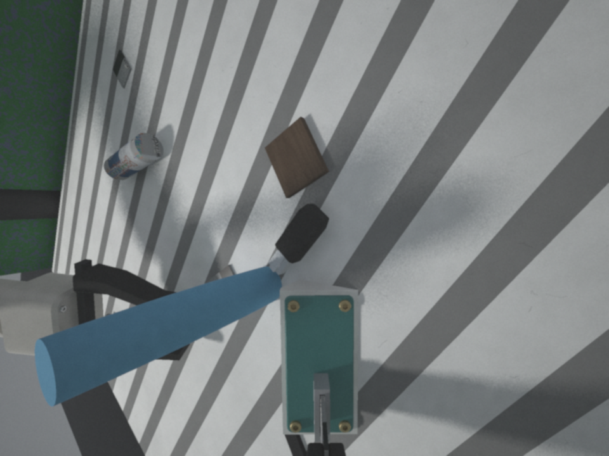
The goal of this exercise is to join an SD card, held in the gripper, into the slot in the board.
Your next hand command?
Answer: It's lined up and straight, so slide it straight in.
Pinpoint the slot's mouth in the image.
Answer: [322, 415]
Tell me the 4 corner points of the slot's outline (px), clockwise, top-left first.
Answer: [319, 394], [324, 394], [324, 436], [319, 436]
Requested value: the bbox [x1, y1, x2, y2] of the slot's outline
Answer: [319, 394, 324, 436]
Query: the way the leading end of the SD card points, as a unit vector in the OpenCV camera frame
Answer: [0.01, -0.08, 1.00]
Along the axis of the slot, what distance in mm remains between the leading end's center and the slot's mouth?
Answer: 0 mm
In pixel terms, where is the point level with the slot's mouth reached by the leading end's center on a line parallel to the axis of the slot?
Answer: [322, 415]
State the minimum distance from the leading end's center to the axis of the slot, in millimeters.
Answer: 0 mm
